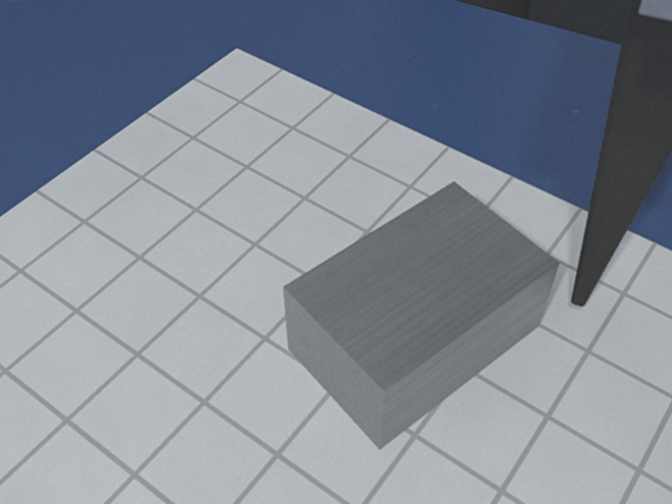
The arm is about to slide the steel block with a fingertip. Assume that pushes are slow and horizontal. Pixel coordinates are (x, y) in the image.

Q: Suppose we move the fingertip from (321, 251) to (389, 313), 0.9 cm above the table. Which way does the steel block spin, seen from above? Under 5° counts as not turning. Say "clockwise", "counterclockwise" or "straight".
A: counterclockwise
